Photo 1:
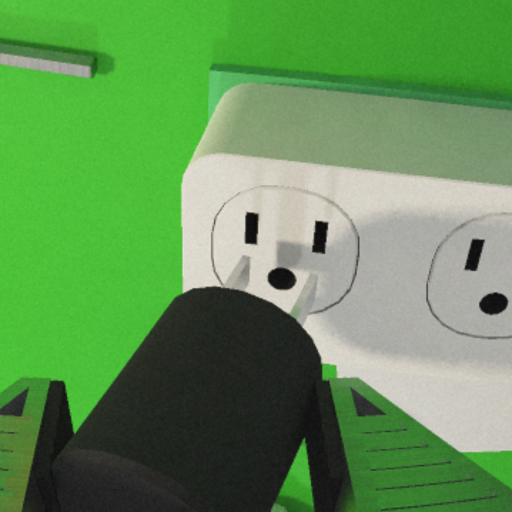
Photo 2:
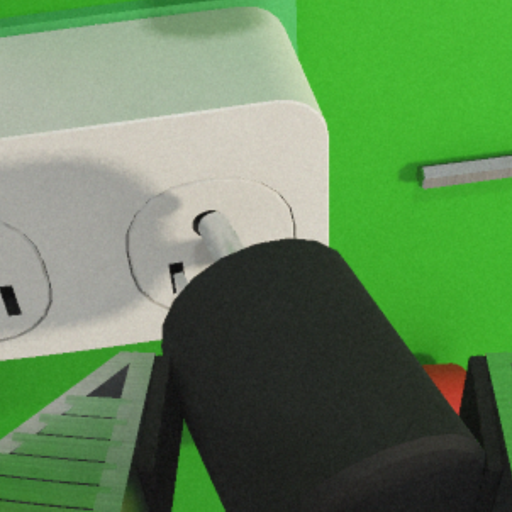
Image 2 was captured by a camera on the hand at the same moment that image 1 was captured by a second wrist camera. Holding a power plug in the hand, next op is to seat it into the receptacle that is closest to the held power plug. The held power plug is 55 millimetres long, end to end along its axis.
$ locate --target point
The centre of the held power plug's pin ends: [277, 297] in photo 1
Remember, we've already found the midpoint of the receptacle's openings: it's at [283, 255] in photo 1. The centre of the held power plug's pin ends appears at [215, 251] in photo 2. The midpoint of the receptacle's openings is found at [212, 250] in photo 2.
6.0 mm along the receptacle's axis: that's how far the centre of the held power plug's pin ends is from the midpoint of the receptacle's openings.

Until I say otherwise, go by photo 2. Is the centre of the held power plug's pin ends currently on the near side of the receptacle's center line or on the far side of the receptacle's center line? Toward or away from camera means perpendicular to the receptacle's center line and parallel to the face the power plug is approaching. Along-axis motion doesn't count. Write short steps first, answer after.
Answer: Photo 2: leading end at [215, 251], receptacle at [212, 250]
Photo 1: leading end at [277, 297], receptacle at [283, 255]
Let g be the gap along the axis, d the offset away from photo 2's camera, and s the offset to the right in photo 2
s ≈ 0.3 mm
In photo 2 it looks 0.2 mm out along the axis: 0.69 g + 0.72 d = 0.2
In photo 1 it looks 8.0 mm out along the axis: 0.62 g - 0.77 d + 0.14 s = 8.0
Solving: g = 6.0 mm, d = -5.5 mm
So: near side
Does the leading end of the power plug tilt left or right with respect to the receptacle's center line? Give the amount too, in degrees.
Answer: left, 11 degrees
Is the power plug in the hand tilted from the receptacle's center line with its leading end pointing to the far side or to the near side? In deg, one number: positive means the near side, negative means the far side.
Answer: 0
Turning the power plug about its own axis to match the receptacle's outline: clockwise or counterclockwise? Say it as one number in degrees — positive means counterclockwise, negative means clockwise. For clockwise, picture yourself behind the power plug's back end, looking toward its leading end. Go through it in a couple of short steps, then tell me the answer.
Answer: Across its leading end, its midline runs from [171, 263] to [257, 238]
Matched to the receptacle, that would run from [171, 264] to [257, 238]
So it's rolled about 1° clockwise
So: 1
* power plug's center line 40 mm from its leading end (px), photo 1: [185, 461]
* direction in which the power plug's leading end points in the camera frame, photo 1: [0.42, -0.44, 0.79]
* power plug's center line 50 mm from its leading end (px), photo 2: [362, 509]
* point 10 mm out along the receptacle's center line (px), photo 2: [222, 293]
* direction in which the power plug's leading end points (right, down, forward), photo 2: [-0.42, -0.45, 0.79]
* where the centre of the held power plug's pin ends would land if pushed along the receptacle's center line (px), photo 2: [209, 225]
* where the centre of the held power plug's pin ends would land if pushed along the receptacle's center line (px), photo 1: [282, 277]
